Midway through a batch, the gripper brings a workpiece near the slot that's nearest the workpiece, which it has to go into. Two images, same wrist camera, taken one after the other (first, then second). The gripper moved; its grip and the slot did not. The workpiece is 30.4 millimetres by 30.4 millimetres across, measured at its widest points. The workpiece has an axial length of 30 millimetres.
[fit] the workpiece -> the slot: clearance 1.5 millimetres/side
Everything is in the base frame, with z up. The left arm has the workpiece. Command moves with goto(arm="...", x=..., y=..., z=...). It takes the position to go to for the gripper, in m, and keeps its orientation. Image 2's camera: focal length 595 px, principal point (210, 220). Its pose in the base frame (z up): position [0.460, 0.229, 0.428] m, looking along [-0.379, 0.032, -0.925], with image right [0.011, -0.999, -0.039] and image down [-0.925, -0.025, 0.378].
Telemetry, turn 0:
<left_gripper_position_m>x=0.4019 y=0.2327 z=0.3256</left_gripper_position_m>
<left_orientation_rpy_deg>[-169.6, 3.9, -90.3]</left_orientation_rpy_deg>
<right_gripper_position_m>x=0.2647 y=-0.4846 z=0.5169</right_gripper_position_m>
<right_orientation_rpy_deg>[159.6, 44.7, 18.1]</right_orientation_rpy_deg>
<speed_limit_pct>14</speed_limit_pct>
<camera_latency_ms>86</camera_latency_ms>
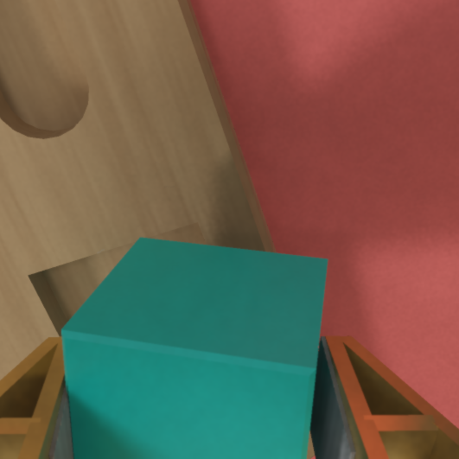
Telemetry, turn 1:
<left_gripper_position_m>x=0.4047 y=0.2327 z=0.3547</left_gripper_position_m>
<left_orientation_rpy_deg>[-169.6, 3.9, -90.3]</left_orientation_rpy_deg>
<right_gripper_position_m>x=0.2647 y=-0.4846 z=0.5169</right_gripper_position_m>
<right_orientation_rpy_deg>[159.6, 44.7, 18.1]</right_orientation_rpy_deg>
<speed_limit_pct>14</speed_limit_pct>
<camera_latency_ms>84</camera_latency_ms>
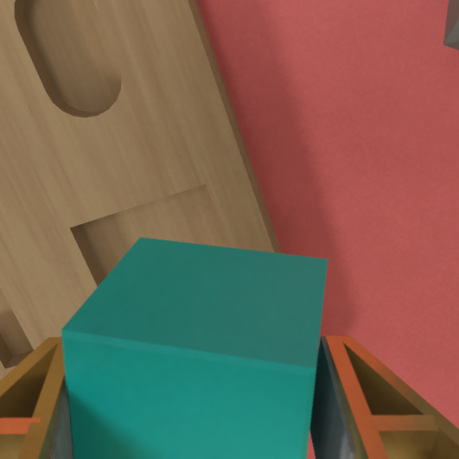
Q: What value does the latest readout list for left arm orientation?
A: [-169.6, 3.9, -90.3]

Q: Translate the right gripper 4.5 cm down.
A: goto(arm="right", x=0.2647, y=-0.4846, z=0.4719)

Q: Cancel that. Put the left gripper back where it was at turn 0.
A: goto(arm="left", x=0.4019, y=0.2327, z=0.3256)
